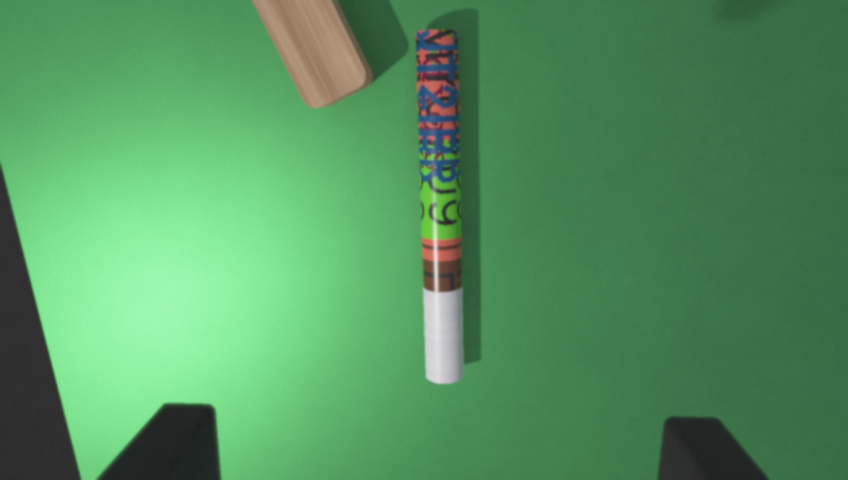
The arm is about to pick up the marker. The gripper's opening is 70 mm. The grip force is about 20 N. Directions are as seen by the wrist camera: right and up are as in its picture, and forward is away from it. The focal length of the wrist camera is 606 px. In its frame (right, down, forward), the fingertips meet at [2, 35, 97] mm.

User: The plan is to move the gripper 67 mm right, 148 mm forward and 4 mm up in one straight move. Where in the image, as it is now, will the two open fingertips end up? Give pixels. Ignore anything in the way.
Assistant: [508, 314] and [682, 318]

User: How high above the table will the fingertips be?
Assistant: 14 mm

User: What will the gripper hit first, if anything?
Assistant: Nothing

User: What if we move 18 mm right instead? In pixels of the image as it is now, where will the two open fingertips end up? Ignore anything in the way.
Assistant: [334, 453] and [773, 466]

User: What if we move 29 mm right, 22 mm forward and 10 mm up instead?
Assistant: [403, 365] and [763, 375]

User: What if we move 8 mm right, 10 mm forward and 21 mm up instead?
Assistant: [283, 315] and [681, 324]

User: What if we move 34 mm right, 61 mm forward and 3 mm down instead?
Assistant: [429, 383] and [698, 390]

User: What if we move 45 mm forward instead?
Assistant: [284, 386] and [583, 394]

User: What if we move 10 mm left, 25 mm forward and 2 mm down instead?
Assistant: [212, 418] and [559, 427]

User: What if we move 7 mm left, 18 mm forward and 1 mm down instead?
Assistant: [217, 428] and [585, 438]
